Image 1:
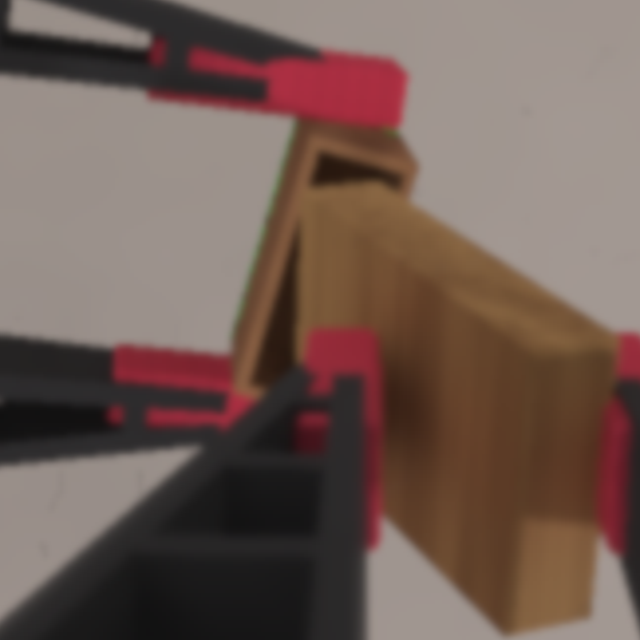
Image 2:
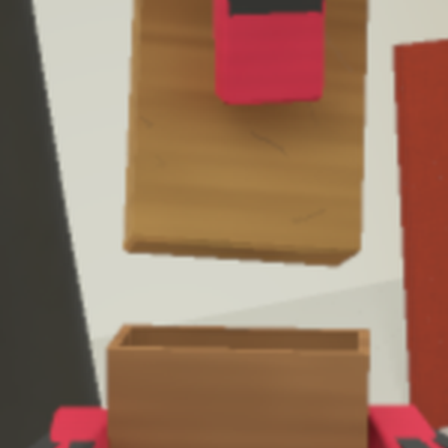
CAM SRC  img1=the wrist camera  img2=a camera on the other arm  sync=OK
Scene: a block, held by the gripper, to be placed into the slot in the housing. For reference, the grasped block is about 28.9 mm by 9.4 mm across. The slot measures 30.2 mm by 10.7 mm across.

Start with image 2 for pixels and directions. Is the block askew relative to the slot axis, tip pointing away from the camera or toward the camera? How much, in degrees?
toward, 21°

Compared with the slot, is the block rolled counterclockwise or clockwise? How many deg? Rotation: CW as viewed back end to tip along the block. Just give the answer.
counterclockwise, 16°

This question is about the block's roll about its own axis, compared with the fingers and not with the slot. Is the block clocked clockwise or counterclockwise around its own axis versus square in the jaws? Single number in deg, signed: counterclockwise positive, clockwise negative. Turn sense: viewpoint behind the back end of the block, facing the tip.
-2

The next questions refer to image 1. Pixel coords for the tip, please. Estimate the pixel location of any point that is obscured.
(333, 304)

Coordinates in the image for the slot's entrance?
(325, 281)

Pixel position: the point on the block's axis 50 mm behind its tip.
(564, 492)

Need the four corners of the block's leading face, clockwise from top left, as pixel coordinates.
(304, 192), (371, 185), (360, 410), (296, 420)

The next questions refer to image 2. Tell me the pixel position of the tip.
(240, 254)

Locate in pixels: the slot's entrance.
(240, 338)

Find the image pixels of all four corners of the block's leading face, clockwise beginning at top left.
(136, 240), (355, 255), (337, 267), (127, 253)

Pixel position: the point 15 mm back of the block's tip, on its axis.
(244, 138)

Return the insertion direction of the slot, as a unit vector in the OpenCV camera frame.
[0.01, 0.95, 0.30]

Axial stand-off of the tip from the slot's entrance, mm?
11.0 mm

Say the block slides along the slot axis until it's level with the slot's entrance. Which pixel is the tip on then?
(239, 338)

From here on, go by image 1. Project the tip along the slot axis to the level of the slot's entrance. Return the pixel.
(326, 280)

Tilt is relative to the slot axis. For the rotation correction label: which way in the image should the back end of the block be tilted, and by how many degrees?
Left, 18°

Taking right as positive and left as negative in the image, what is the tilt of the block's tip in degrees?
-18°
